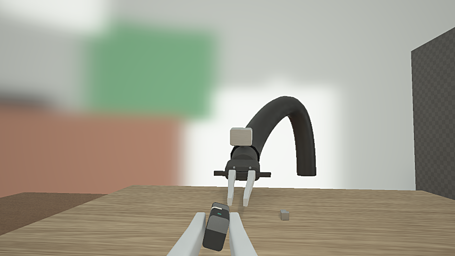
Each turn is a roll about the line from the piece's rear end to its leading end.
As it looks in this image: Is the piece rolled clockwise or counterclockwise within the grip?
Clockwise

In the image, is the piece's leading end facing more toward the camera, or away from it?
Away
